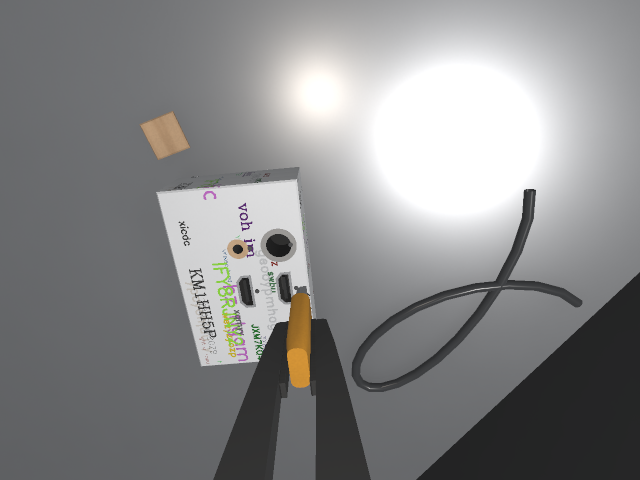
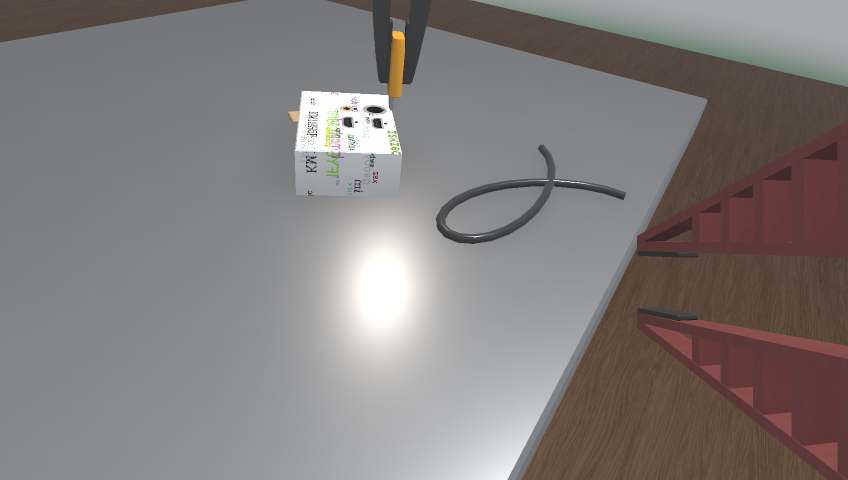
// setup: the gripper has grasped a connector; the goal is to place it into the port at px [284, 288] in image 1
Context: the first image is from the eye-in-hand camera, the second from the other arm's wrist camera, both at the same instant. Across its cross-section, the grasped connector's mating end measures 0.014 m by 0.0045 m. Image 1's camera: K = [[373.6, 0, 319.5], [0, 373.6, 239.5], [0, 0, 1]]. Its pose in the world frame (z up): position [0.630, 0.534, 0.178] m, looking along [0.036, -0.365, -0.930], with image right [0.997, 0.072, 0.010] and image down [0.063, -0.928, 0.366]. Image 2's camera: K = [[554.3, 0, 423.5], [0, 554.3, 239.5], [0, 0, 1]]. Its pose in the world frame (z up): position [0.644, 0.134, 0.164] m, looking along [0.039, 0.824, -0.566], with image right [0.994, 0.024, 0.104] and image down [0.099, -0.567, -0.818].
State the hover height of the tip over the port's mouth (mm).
11.0 mm
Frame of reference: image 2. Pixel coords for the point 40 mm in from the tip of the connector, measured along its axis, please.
[397, 38]
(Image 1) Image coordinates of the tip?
[302, 300]
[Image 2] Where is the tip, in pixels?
[392, 107]
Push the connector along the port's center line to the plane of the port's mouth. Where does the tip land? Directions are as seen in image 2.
[391, 124]
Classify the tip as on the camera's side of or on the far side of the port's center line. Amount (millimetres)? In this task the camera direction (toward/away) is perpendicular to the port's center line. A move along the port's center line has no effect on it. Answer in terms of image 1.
camera's side, 1.3 mm
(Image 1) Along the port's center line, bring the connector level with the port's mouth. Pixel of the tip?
[303, 288]
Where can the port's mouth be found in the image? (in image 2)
[377, 123]
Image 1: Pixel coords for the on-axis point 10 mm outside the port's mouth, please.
[282, 300]
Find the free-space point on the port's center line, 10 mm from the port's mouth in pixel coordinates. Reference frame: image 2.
[378, 107]
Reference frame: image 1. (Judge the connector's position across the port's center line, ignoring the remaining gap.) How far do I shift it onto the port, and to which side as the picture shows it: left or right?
8.5 mm to the left
